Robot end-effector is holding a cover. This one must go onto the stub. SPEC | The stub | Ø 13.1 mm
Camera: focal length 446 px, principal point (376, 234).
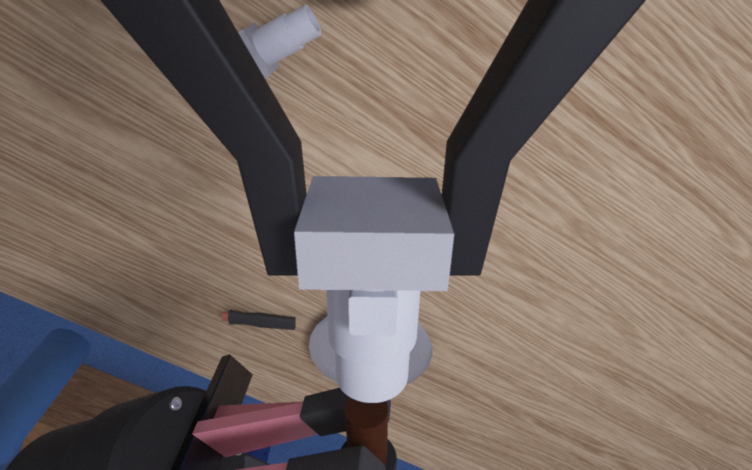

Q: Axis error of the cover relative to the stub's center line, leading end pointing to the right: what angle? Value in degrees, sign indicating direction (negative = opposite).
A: -1
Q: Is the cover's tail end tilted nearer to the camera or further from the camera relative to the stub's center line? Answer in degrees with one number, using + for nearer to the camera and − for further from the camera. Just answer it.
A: -6
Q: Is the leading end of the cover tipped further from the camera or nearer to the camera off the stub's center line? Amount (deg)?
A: 6° nearer
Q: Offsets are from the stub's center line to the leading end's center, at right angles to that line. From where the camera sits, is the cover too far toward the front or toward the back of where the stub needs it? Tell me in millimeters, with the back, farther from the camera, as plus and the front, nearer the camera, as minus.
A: -1.7 mm
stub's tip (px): (366, 408)
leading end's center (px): (371, 374)
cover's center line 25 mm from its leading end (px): (373, 301)
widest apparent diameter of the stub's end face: 43 px
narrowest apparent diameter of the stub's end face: 38 px
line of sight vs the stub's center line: 34°
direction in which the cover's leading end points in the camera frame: [-0.02, 0.87, 0.48]
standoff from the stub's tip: 18.0 mm
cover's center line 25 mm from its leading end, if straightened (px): (371, 308)
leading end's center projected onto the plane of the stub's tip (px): (372, 413)
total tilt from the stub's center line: 6°
